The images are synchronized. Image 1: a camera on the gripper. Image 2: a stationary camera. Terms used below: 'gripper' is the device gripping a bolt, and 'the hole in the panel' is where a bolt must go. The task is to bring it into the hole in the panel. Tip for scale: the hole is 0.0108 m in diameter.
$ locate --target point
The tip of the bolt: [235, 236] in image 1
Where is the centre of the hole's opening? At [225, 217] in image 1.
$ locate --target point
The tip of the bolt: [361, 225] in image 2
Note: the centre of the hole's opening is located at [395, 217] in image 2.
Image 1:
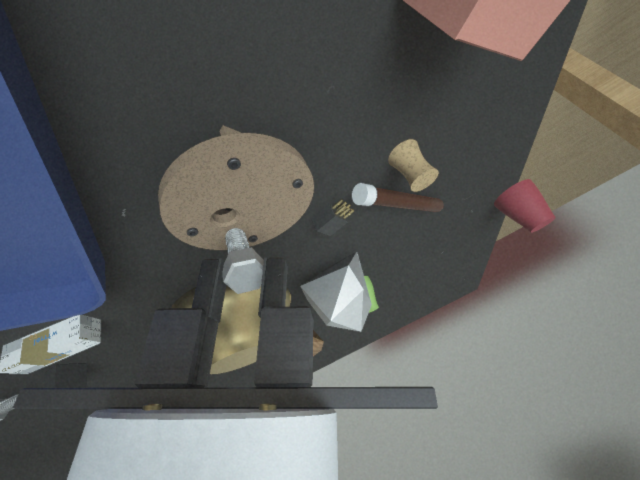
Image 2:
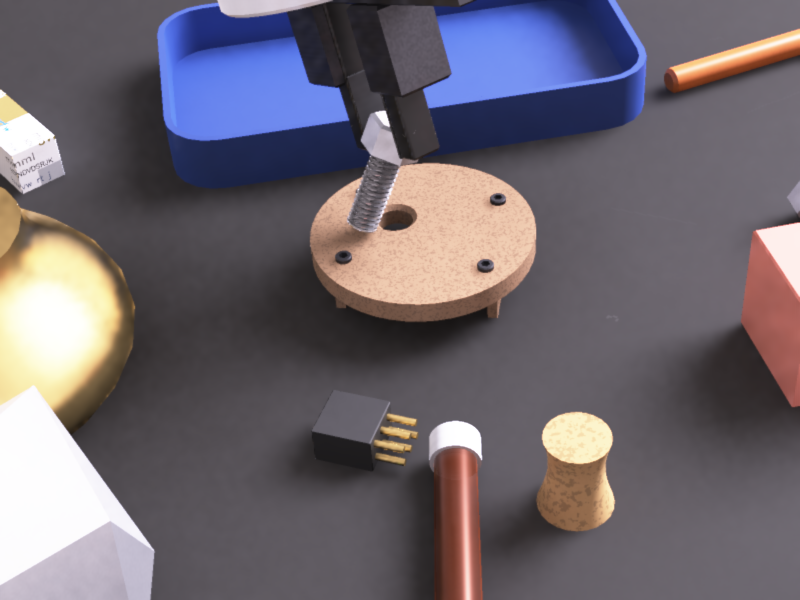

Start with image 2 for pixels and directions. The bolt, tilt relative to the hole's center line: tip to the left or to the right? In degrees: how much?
24° left
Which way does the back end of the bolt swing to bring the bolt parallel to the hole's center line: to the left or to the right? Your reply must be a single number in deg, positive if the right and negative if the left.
-24
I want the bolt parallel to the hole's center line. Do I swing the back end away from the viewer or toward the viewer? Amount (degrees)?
11° toward
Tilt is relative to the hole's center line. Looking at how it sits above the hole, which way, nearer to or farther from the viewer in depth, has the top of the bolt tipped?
Away from the viewer
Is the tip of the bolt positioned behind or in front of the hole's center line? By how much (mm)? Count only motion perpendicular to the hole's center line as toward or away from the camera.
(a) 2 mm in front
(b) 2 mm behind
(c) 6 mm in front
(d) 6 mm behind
c
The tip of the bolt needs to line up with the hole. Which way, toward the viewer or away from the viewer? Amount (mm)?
6 mm away
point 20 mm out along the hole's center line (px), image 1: [235, 252]
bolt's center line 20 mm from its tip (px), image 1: [241, 257]
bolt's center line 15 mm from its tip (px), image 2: [377, 182]
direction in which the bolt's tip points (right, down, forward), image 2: [-0.33, 0.83, 0.45]
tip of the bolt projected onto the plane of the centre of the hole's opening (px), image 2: [362, 233]
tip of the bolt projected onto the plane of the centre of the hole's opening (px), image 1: [233, 231]
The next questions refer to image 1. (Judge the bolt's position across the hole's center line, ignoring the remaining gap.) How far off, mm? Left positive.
-2 mm
